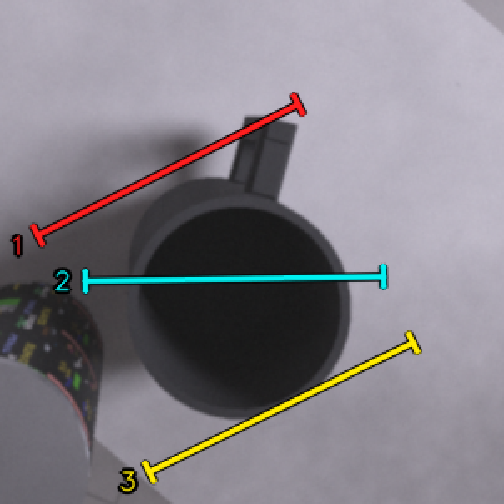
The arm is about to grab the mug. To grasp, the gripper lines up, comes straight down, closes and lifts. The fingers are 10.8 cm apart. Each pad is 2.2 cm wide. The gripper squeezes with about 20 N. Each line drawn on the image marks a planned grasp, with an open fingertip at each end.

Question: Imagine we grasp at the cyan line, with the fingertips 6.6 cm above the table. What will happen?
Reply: It's held firmly, and lifts cleanly.
